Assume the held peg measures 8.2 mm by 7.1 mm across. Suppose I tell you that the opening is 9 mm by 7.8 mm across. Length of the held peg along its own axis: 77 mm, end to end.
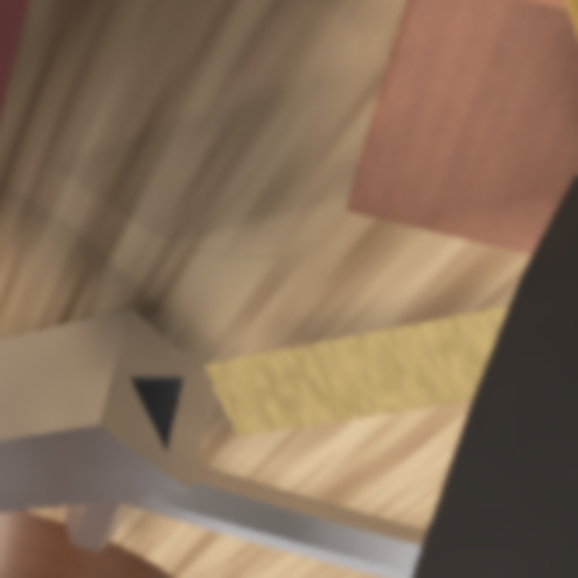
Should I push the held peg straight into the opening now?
Yes. It's lined up and straight, so guide it straight in.
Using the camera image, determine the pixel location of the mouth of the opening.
[160, 401]
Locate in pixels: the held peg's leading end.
[228, 389]
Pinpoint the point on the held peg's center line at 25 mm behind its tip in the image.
[448, 350]
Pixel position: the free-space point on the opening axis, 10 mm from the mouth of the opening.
[235, 388]
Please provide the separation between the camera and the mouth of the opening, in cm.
12.9 cm
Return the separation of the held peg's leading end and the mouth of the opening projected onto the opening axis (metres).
0.009 m
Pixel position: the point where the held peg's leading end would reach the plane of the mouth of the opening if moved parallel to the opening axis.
[160, 401]
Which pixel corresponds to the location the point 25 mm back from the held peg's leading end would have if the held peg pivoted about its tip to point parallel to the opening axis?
[449, 350]
